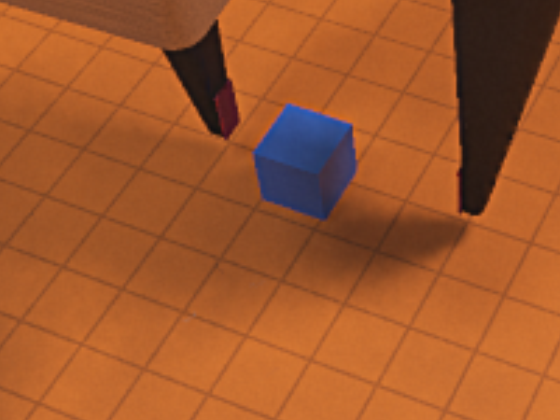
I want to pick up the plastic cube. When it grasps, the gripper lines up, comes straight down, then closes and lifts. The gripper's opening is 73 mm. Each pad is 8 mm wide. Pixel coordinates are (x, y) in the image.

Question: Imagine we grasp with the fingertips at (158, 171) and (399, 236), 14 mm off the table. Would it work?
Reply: No
